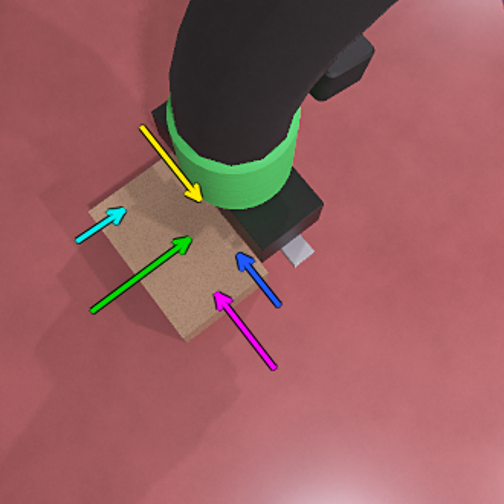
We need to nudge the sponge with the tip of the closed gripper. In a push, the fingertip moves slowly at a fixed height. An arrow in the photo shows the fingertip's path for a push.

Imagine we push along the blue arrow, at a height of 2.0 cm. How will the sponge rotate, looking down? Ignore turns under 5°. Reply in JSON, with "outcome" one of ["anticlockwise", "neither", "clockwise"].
{"outcome": "anticlockwise"}
